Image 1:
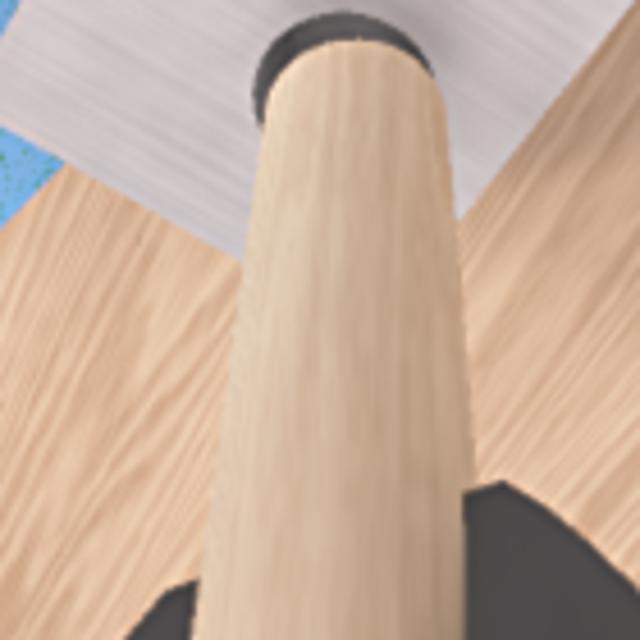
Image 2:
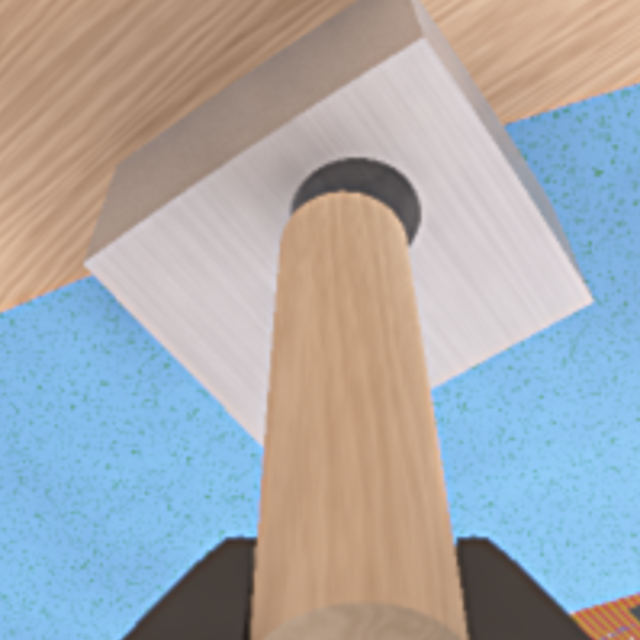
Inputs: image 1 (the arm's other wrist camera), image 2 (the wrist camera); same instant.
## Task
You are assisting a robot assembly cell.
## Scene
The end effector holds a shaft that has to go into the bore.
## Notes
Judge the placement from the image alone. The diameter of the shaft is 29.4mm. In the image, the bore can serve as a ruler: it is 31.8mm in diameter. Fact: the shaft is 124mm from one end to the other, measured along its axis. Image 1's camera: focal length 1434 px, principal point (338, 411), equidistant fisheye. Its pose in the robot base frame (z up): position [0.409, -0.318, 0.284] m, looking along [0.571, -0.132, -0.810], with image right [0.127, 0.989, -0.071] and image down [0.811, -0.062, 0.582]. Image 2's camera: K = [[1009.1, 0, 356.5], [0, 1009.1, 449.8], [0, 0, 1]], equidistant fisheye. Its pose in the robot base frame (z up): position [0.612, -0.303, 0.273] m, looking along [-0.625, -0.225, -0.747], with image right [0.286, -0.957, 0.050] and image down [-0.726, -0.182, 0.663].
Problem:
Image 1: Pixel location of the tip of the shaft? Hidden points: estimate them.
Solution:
(356, 122)

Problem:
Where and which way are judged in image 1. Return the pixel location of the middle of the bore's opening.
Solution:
(344, 99)

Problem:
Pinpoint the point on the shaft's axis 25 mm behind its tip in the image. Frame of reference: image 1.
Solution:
(353, 200)

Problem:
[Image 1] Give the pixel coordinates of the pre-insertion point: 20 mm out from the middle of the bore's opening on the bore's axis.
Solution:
(336, 148)

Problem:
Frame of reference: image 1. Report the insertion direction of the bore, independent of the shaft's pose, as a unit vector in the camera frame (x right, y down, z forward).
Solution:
[0.07, -0.58, 0.81]

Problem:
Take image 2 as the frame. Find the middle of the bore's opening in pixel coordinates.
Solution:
(355, 216)

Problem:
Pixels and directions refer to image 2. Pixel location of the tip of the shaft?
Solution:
(343, 250)

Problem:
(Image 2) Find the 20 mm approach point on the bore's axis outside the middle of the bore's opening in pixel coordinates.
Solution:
(360, 258)

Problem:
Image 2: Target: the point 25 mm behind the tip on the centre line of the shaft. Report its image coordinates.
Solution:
(345, 303)

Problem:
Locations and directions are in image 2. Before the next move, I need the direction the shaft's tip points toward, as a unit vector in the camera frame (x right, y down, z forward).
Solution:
[-0.03, -0.61, 0.79]

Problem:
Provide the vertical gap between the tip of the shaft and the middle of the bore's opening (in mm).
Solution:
15

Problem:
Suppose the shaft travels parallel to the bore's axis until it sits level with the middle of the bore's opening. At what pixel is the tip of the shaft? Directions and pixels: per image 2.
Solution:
(341, 220)

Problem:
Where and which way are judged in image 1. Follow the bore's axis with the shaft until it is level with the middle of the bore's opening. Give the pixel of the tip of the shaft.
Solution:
(361, 87)

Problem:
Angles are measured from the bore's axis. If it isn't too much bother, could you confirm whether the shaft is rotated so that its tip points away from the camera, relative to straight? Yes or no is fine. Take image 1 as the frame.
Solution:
No

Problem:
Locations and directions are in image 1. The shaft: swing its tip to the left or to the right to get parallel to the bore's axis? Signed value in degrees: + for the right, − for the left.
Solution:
3

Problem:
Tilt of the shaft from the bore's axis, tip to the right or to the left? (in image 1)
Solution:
left

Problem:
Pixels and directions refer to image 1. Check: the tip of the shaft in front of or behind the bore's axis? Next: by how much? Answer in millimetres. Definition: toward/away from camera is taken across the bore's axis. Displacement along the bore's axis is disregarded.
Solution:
3 mm in front

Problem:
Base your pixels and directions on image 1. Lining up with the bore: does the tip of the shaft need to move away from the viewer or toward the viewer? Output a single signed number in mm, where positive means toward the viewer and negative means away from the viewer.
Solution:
-3

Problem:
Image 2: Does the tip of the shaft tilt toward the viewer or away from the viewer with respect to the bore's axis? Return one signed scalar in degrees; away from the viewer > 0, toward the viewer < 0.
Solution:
4

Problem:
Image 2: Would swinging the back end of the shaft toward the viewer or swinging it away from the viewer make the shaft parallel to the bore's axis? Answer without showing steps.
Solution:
away

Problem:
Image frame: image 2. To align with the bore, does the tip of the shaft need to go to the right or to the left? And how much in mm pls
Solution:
4 mm right

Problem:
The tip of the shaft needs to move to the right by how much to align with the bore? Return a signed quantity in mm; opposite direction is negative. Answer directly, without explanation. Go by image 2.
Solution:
4
